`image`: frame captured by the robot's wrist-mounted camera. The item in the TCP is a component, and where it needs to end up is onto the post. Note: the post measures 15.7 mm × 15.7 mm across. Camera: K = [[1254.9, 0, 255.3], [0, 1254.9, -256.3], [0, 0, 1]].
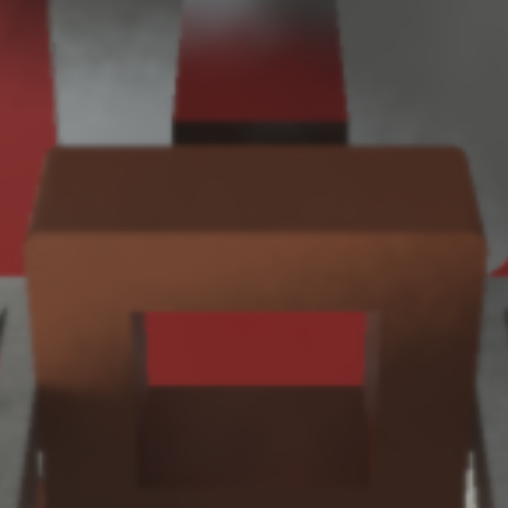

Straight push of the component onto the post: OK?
Yes. It's lined up and straight, so guide it straight on.

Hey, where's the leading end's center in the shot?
(255, 304)

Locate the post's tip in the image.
(260, 191)

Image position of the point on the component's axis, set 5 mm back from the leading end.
(255, 355)

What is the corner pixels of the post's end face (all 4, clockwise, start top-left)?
(171, 121), (348, 121), (344, 258), (175, 258)

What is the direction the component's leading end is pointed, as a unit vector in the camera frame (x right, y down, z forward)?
[0.00, -0.37, 0.93]

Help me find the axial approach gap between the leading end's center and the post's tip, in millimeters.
13

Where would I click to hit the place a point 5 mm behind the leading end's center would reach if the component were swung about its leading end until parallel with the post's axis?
(255, 355)

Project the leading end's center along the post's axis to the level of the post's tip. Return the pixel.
(255, 188)
